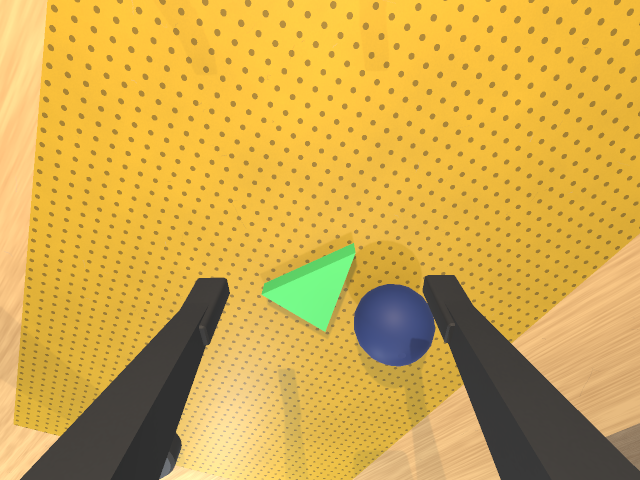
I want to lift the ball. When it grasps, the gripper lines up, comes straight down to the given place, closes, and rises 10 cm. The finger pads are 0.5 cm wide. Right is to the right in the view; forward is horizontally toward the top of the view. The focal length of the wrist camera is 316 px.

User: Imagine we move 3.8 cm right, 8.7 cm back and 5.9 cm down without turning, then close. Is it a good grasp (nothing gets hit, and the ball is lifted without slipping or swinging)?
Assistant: Yes.

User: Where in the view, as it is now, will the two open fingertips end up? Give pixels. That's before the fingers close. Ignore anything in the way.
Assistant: [330, 337] and [435, 336]

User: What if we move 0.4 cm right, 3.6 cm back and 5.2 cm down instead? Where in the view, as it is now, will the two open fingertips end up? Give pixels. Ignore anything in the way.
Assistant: [268, 280] and [392, 278]

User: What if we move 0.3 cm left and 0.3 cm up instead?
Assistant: [217, 292] and [417, 289]

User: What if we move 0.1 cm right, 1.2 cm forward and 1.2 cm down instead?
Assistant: [234, 240] and [421, 237]

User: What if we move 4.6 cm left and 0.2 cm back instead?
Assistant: [101, 289] and [292, 287]

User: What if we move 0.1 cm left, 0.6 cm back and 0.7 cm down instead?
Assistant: [233, 287] and [412, 285]

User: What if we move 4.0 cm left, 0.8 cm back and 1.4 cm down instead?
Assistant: [141, 279] and [309, 277]

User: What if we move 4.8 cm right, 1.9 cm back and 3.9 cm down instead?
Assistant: [353, 268] and [493, 266]
